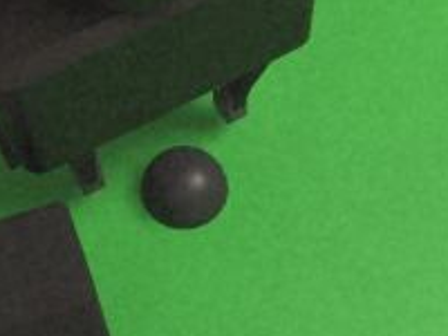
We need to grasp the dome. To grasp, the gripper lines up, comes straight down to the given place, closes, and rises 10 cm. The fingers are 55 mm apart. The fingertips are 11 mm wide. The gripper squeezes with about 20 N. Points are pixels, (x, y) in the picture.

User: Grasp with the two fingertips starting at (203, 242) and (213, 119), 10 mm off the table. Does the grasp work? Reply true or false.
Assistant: false
